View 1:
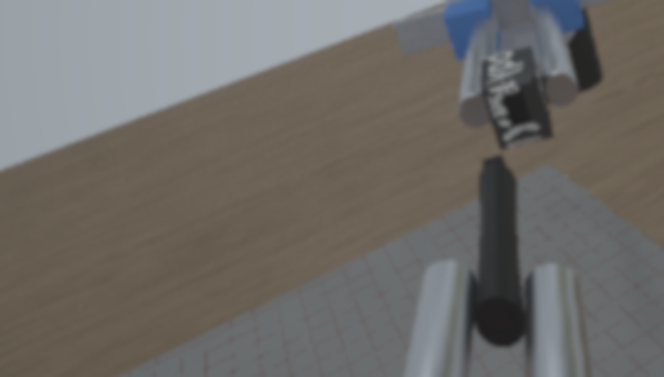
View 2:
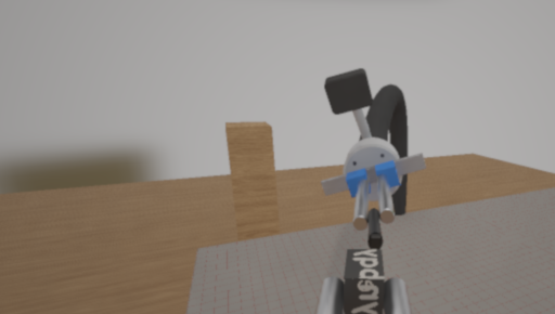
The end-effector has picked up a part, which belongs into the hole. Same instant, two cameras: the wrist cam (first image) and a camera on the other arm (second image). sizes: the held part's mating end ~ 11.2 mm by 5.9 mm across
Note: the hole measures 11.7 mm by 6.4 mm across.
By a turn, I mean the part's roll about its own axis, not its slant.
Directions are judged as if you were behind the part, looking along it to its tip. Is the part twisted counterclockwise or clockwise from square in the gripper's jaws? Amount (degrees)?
Counterclockwise, 17.7°
